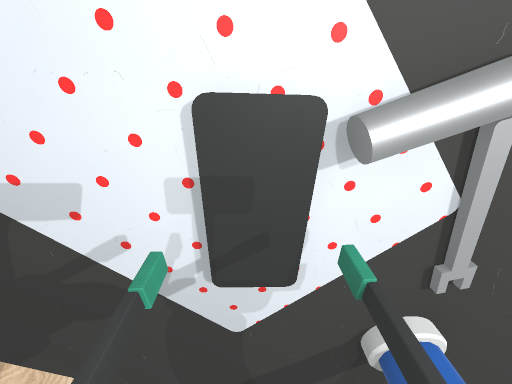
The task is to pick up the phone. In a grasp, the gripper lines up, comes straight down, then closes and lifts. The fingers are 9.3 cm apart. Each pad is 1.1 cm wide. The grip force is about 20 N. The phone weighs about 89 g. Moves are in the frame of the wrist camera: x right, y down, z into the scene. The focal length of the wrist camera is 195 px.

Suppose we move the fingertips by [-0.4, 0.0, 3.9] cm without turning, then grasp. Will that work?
No

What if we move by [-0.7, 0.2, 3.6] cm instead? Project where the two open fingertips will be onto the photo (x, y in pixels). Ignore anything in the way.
[179, 245] and [308, 241]

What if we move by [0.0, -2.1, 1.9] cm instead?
[179, 217] and [326, 212]

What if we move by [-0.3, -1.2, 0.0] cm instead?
[160, 237] and [333, 231]

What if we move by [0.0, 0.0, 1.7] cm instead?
[178, 250] and [327, 245]
